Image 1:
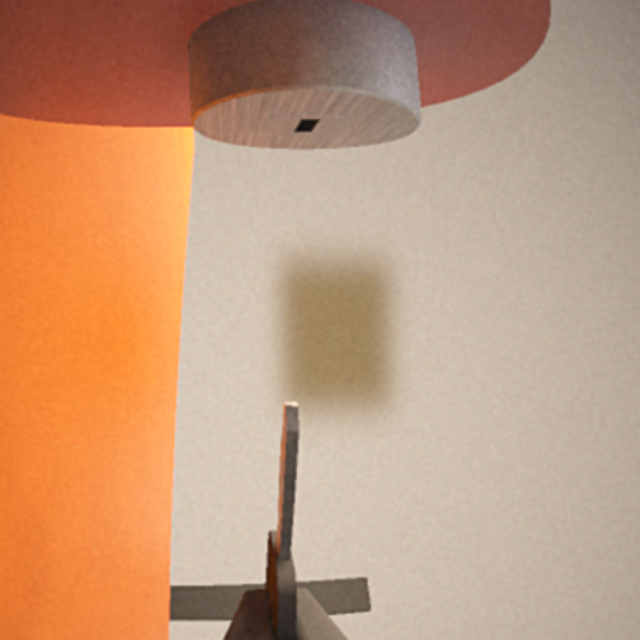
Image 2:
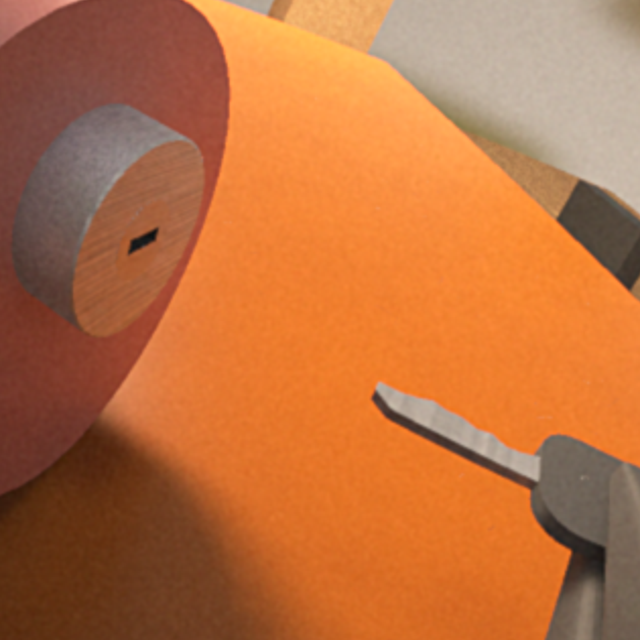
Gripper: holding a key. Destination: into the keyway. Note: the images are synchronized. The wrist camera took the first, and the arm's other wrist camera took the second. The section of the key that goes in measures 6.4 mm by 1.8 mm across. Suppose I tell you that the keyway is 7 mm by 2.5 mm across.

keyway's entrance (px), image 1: [306, 125]
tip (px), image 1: [290, 403]
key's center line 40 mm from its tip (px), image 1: [277, 618]
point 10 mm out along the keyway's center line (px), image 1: [309, 195]
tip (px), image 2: [374, 390]
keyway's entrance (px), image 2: [143, 240]
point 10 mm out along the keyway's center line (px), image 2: [197, 273]
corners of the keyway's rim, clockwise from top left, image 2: [130, 240], [159, 225], [155, 240], [126, 256]
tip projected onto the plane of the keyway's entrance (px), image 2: [140, 257]
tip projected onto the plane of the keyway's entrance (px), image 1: [285, 125]

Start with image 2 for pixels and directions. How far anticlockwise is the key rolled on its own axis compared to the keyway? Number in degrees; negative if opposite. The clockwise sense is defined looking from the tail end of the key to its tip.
0.0

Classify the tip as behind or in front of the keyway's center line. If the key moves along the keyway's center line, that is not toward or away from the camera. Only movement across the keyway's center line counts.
behind

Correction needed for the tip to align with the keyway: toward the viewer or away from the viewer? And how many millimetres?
toward, 2 mm

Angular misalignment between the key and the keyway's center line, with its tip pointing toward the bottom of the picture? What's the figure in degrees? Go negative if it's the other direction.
-1.6

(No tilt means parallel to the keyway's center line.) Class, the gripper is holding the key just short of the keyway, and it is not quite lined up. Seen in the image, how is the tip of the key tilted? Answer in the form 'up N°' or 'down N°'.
up 1.6°
